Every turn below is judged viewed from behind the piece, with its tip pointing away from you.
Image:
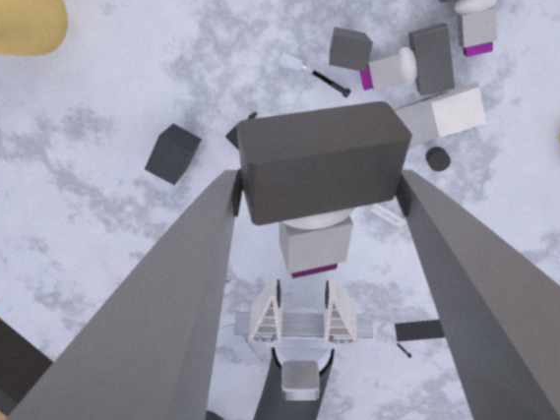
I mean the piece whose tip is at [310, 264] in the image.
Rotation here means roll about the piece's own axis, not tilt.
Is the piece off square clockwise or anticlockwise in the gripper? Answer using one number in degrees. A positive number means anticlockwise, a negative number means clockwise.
15
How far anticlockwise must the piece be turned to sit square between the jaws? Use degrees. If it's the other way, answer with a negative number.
-15
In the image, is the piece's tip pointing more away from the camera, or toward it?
away
